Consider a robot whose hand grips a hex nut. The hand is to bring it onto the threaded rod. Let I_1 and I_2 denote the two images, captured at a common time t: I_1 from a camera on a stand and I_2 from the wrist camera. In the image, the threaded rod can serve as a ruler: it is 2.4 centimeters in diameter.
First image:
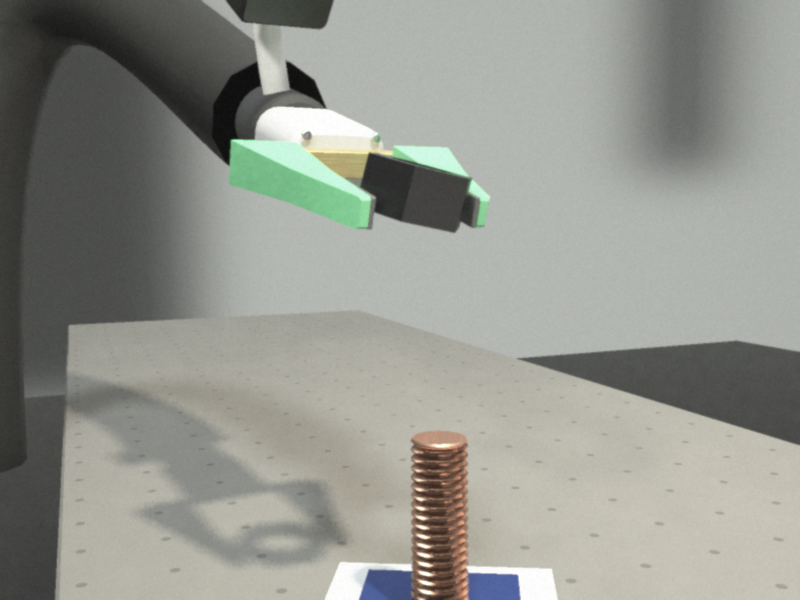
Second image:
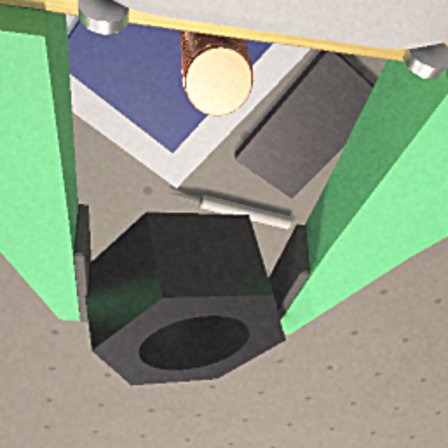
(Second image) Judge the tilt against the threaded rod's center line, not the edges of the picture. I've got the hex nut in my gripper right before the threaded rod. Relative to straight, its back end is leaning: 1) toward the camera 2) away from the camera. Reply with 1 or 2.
2
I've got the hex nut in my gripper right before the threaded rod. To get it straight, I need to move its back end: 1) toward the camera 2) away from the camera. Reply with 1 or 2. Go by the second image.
1
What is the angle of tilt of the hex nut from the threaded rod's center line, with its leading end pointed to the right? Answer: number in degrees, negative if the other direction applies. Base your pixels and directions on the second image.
-7
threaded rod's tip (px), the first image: [439, 437]
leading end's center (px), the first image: [408, 217]
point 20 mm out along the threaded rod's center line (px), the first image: [438, 389]
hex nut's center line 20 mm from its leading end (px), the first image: [421, 166]
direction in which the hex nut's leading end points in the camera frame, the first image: [-0.25, 0.95, 0.20]
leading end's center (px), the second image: [177, 268]
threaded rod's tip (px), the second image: [218, 83]
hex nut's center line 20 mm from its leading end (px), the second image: [194, 343]
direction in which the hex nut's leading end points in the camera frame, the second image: [-0.19, -0.89, 0.42]
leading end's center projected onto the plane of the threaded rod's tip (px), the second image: [171, 90]
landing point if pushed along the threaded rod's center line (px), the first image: [410, 445]
